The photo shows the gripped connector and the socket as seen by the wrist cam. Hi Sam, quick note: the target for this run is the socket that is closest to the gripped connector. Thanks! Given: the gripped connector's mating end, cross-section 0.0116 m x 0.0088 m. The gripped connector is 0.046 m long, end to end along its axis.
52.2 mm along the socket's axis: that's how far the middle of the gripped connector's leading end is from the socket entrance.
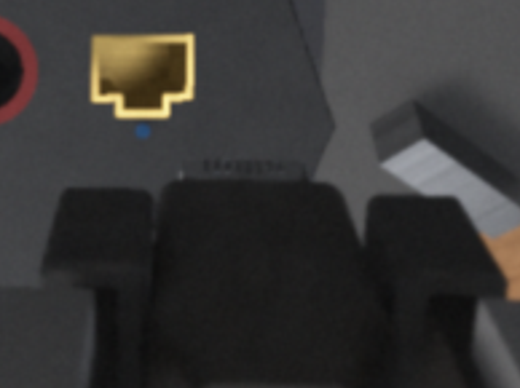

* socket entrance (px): [143, 68]
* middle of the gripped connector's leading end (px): [240, 191]
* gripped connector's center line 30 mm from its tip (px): [258, 328]
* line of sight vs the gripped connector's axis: 20 degrees
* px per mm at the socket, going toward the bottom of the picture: 7.3
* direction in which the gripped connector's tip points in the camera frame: [0.03, -0.41, 0.91]
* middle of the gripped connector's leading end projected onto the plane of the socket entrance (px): [155, 100]
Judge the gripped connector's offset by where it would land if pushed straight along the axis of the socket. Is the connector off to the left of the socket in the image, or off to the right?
It's off to the right.
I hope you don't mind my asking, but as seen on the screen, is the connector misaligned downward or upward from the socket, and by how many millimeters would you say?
Downward, 4.4 mm
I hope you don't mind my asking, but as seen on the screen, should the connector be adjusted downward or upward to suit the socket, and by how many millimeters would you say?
Upward, 4.4 mm
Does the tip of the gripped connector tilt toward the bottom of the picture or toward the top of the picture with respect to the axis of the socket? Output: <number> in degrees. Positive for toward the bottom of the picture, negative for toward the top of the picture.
-6
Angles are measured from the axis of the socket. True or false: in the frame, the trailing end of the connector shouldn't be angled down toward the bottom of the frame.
True
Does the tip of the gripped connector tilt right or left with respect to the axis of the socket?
right
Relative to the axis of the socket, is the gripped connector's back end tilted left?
yes
